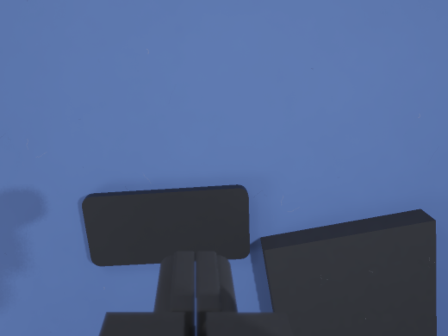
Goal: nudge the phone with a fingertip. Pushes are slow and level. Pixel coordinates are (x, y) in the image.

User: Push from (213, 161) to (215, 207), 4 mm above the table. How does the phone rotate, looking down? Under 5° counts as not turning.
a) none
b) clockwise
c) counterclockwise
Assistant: b
